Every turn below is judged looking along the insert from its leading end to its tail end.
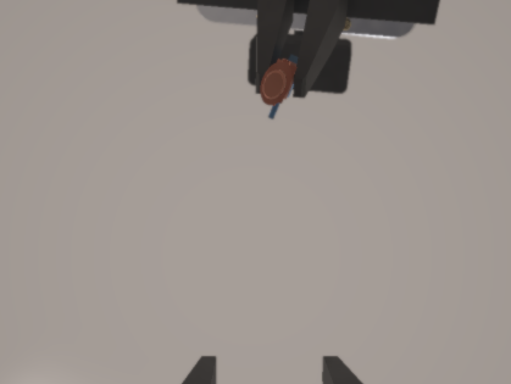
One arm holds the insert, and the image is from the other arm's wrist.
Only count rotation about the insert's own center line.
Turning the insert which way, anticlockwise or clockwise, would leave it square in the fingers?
anticlockwise
